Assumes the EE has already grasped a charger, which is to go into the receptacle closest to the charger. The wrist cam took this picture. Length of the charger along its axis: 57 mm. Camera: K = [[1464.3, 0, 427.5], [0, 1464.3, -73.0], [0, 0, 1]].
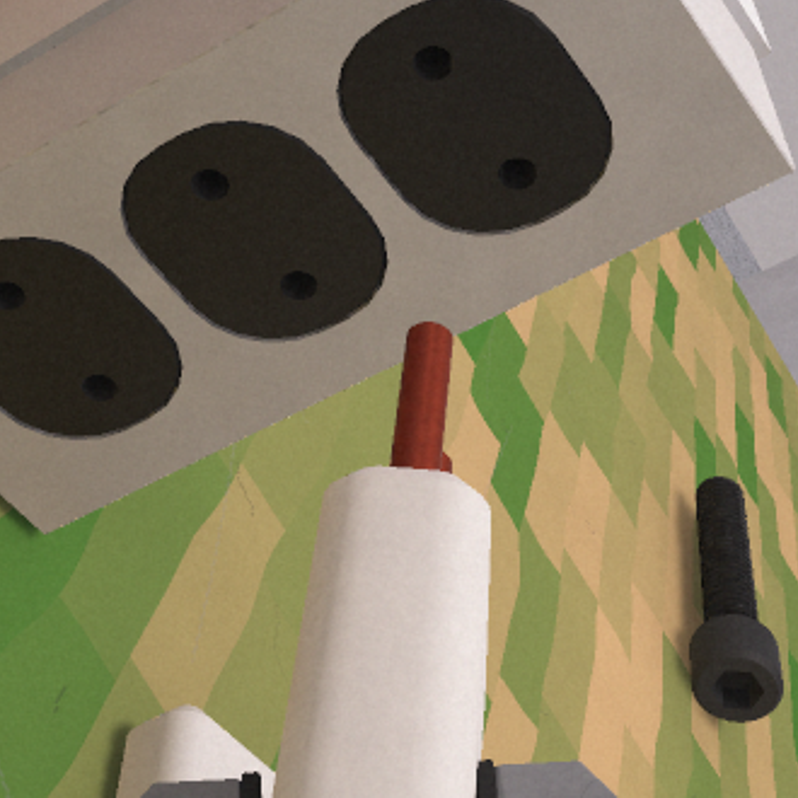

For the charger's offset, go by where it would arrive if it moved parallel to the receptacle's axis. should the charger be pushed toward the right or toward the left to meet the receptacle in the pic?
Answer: toward the right

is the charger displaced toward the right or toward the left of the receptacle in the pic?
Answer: toward the left

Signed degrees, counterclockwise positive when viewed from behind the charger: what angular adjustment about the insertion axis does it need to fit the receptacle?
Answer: +33

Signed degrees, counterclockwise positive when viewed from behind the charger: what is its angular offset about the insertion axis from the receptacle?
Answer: -33

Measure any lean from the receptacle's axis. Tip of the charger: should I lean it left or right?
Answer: Left.

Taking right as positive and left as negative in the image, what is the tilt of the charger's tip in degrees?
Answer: 5°

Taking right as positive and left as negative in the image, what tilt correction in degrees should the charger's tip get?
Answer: -5°

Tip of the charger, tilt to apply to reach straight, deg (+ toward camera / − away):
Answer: -7°

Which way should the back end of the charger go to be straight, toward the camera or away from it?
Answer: Toward the camera, by 7°.

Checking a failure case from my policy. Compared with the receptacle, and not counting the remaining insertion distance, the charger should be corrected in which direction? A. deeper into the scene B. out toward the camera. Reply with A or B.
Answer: B

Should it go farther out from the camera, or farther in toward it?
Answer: Farther in toward the camera, 4.9 mm.
